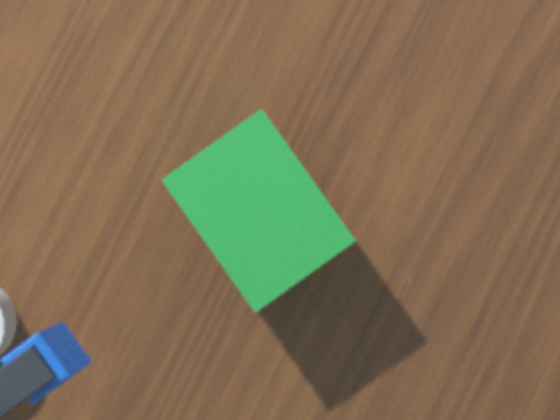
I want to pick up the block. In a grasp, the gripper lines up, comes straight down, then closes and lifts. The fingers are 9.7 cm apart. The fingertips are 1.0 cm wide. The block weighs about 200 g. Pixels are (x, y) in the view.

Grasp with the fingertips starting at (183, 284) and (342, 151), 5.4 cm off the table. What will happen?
The fingers miss it, and close on air.
